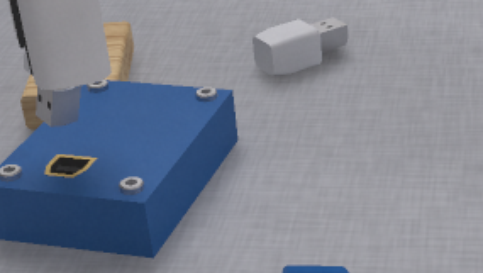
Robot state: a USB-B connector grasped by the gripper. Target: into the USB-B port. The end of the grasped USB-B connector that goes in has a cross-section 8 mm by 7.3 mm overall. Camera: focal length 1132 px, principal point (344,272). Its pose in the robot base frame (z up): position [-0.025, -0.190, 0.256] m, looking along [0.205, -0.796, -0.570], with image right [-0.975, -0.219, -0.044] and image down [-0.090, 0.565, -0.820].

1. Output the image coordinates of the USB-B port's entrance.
(68,166)
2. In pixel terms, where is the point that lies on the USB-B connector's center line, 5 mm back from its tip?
(56,100)
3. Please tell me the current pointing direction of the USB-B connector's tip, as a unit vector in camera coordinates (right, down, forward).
[-0.22, 0.75, 0.62]
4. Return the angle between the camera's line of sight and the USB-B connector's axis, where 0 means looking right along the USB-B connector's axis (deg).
57
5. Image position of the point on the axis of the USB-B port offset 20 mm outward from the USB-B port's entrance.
(52,92)
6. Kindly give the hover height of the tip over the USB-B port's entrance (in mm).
12
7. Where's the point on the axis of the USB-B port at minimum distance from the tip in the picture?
(58,121)
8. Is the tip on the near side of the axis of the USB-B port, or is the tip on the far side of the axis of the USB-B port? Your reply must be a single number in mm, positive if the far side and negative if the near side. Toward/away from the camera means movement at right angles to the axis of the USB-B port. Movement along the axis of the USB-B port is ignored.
+3
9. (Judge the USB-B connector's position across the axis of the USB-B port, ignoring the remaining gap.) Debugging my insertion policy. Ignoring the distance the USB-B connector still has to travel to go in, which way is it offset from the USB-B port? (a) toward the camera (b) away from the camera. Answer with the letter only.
b
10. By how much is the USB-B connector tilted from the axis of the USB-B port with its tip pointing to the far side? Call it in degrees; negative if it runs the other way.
+9
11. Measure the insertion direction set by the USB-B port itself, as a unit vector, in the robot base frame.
[0.00, 0.00, -1.00]
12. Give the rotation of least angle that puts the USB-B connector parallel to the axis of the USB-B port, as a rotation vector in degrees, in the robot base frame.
[1, 16, 0]
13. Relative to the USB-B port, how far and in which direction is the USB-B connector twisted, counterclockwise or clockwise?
It's twisted 25° clockwise.
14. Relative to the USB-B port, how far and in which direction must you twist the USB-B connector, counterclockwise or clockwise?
Twist it 25° counterclockwise.
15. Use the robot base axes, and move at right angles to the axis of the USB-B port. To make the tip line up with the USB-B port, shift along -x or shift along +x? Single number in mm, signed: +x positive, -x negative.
-2
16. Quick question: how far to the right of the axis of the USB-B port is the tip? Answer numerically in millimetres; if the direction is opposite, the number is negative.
-1
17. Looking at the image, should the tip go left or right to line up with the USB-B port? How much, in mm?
1 mm right
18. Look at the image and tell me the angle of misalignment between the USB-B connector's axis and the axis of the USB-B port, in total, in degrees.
16
